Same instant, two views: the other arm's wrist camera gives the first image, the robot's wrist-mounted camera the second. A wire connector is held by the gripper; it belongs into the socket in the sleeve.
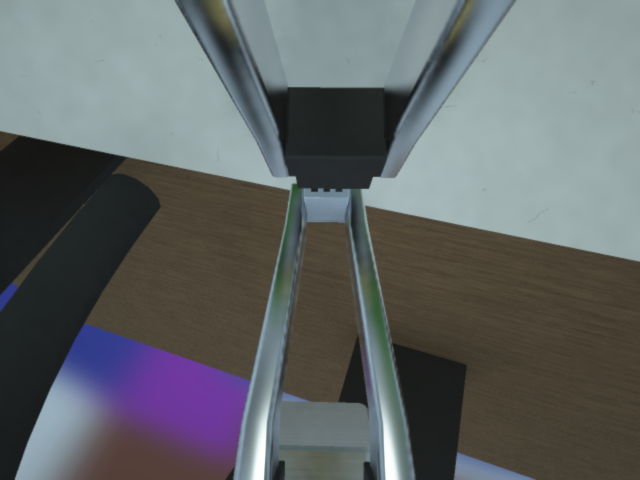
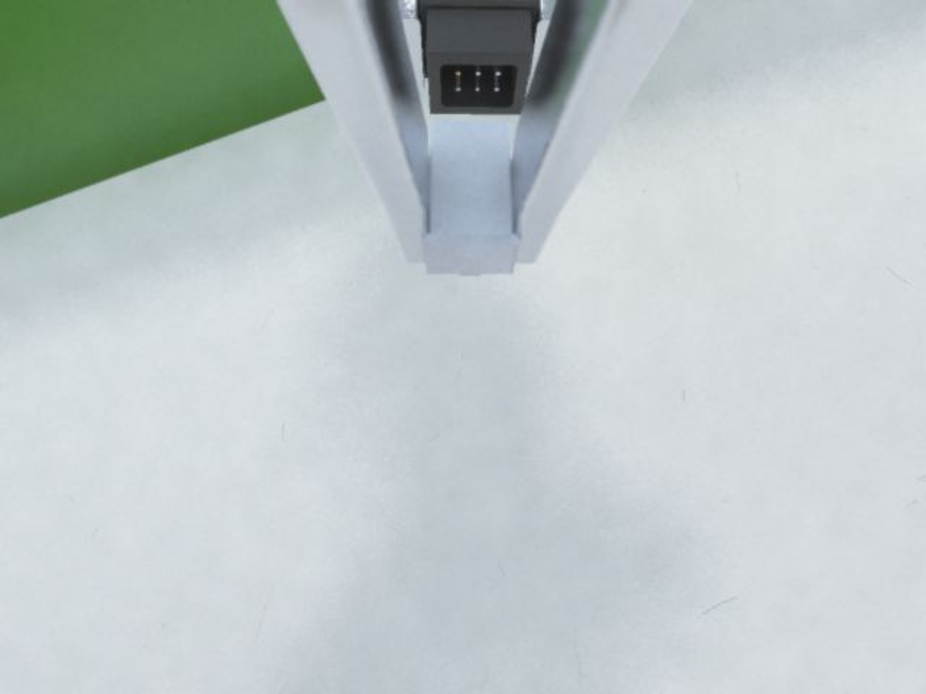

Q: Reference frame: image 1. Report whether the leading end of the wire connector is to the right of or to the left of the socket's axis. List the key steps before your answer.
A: Tip at (326, 183), socket at (333, 163)
Gap along the axis ≈ 14.3 mm
Pushed straight in, it lands at (327, 165)
Its miss has a component of 6.1 px left
Scale that way ≈ 3.26 px/mm
Offset = 6.1 / 3.26 = 1.9 mm
Answer: Left

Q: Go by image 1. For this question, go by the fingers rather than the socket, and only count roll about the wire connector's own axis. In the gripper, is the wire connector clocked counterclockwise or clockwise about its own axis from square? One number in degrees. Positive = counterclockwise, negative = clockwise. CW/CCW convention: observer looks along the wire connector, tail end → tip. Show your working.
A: Across its tip, its midline runs from (304, 182) to (349, 183)
Square in the fingers, that would run from (304, 182) to (349, 183)
So it's rolled about 0°
Answer: 0

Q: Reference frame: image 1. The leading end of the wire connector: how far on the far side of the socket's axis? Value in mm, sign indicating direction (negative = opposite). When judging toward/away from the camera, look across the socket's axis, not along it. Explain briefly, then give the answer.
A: Image 1: tip at (326, 183), socket at (333, 163)
Image 2: tip at (469, 138), socket at (477, 86)
Let g be the gap along the axis, d the offset away from image 1's camera, and s the offset to the right in image 1
s ≈ -1.9 mm
In image 1 it looks 6.7 mm out along the axis: 0.43 g - 0.9 d - 0.02 s = 6.7
In image 2 it looks 9.6 mm out along the axis: 0.7 g + 0.72 d + 0.01 s = 9.6
Solving: g = 14.3 mm, d = -0.6 mm
Answer: -0.6

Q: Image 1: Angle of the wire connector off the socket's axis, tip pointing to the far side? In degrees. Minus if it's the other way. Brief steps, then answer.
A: Tip at (326, 183)
20 mm back along its center line: (326, 202)
If it were straight, that would be at (326, 202)
The difference has a component of 0.0 px to the far side
At about 2.4 px/mm, that's 0.0 / 2.4 = 0.0 mm
Its tail end leans asin(0.0 / 20) = 0° that way
Answer: 0
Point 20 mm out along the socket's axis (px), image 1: (331, 187)
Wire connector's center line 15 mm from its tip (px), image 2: (470, 200)
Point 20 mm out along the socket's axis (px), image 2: (479, 163)
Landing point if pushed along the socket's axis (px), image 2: (469, 84)
